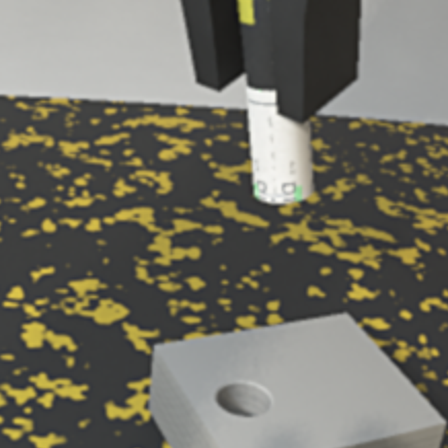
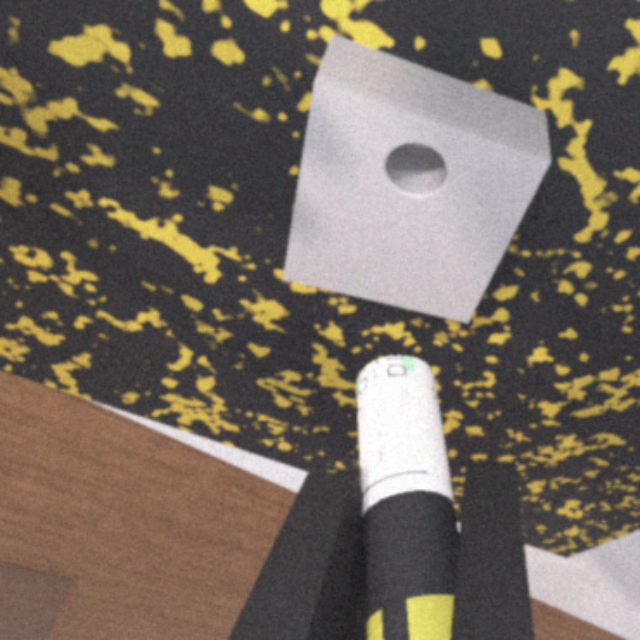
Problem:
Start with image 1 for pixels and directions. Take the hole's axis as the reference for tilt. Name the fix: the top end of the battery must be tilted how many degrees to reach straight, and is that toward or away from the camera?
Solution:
4 degrees toward the camera

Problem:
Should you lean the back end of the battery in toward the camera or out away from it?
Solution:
toward

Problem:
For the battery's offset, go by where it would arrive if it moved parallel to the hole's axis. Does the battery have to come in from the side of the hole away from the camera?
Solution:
Yes

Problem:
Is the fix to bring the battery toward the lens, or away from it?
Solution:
Toward the lens, 4 mm.

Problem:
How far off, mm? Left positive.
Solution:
-3 mm

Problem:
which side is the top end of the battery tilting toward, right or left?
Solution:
left
